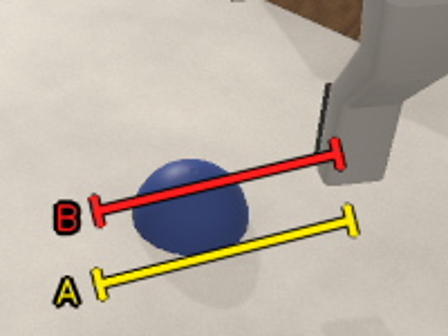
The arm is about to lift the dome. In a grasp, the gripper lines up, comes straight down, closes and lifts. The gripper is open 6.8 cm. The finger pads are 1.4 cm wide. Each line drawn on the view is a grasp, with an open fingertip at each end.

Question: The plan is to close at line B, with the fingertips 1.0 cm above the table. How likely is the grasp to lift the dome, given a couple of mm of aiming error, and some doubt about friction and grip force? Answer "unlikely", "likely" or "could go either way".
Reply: unlikely
